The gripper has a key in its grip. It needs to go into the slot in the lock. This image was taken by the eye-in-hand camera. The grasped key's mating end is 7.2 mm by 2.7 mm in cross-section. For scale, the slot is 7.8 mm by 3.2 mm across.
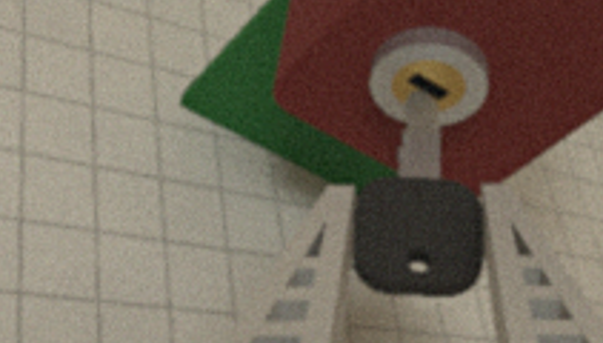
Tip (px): (417, 96)
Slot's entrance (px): (428, 86)
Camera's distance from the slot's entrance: 17.6 cm
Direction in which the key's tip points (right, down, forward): [0.00, -0.72, 0.70]
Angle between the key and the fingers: 27 degrees
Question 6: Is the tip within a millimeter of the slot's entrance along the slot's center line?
Yes
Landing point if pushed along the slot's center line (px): (417, 95)
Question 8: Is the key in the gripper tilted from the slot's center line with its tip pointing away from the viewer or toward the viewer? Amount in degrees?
0 degrees
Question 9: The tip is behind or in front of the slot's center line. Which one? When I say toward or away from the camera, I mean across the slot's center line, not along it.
Behind
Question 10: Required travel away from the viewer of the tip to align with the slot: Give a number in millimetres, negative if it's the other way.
-2.4
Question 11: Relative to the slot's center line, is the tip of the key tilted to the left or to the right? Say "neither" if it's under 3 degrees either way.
neither
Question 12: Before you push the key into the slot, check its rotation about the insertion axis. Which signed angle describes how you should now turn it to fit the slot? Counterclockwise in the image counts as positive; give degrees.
-34°
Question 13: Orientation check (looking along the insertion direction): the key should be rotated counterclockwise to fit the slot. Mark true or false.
False
